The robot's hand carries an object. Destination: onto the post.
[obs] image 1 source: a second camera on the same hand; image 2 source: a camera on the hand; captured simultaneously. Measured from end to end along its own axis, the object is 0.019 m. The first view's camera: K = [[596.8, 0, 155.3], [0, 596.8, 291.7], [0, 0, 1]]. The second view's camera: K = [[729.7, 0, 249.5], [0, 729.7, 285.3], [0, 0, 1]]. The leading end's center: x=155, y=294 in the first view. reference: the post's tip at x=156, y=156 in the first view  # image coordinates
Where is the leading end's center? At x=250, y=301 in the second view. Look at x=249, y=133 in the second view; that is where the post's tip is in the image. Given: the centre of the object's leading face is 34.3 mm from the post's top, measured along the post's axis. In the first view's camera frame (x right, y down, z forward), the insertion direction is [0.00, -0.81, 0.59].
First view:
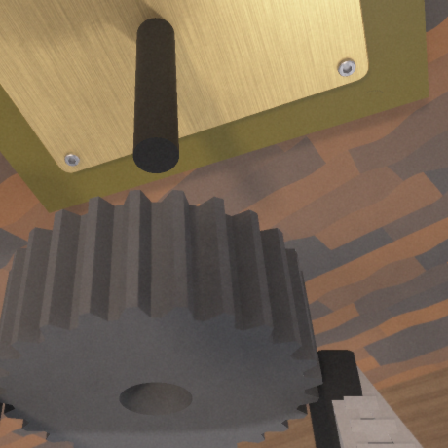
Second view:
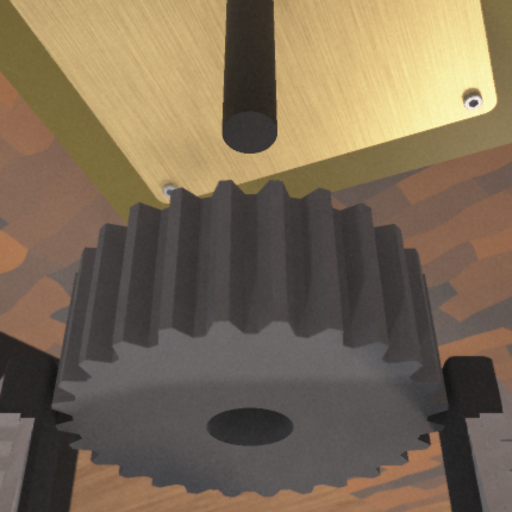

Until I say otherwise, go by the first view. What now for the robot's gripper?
It's lined up and straight, so push it straight on.
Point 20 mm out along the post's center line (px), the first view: x=156, y=230
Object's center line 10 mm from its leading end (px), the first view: x=155, y=346
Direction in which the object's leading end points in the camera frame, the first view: [0.00, -0.81, 0.59]
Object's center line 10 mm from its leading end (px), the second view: x=250, y=363
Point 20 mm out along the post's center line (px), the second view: x=249, y=223
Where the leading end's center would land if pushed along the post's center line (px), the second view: x=250, y=133
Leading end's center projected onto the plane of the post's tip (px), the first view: x=155, y=156
